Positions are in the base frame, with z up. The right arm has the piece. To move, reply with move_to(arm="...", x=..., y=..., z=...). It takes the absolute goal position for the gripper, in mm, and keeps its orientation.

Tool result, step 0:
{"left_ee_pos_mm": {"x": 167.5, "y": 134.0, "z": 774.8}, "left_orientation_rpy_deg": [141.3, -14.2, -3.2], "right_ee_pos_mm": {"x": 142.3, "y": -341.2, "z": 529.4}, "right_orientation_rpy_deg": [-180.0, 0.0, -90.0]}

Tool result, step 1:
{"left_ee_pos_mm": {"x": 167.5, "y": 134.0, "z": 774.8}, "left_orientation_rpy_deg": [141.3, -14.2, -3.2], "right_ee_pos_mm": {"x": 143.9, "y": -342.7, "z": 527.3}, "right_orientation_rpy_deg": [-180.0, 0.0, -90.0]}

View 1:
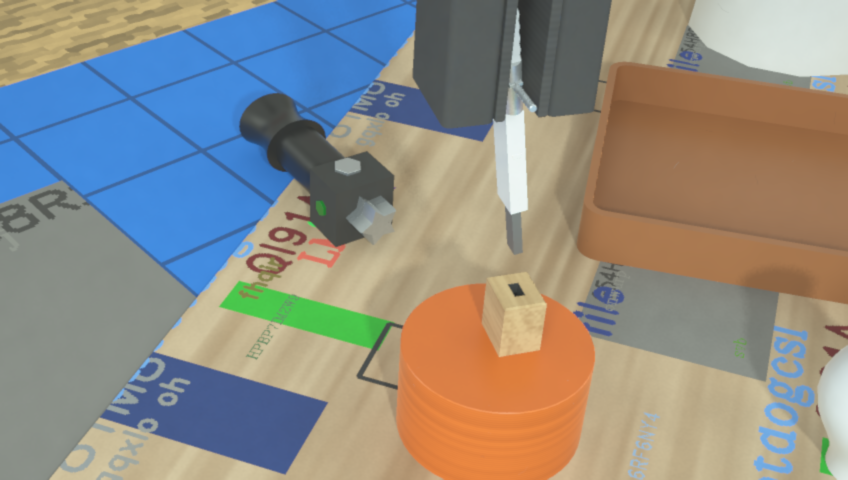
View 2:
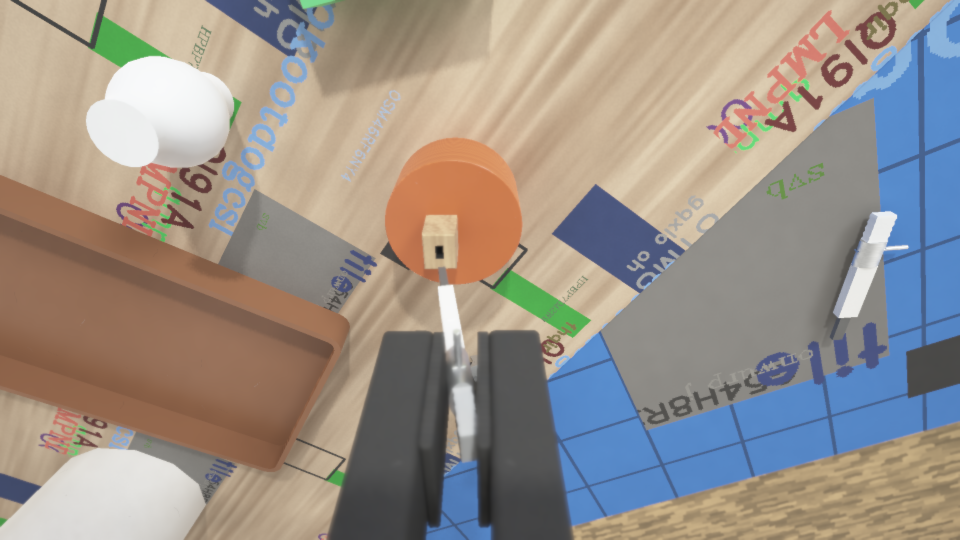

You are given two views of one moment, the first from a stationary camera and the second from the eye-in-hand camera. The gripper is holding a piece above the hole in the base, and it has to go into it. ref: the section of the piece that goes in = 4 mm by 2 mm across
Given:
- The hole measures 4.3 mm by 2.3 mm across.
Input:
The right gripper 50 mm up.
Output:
move_to(arm="right", x=143.9, y=-342.7, z=577.3)
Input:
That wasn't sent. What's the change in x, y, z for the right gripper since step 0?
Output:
{"x": 1.6, "y": -1.5, "z": -2.1}
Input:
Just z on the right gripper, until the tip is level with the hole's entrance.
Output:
move_to(arm="right", x=143.9, y=-342.7, z=515.8)
